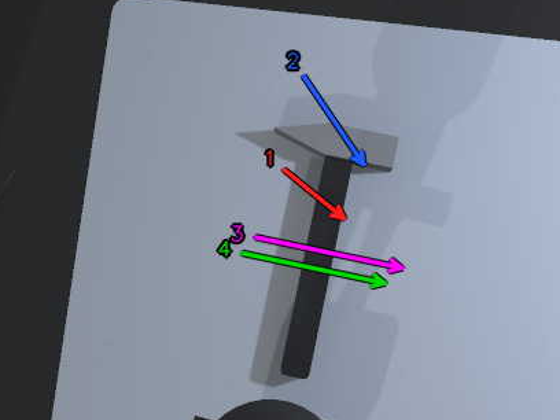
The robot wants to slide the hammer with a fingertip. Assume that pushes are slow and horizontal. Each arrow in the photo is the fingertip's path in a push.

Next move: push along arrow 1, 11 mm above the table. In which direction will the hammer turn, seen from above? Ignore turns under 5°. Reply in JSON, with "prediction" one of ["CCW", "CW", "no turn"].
{"prediction": "CCW"}

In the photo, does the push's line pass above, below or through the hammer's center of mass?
Below it

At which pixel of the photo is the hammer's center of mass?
(343, 157)

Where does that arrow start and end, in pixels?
From (284, 170) to (343, 218)
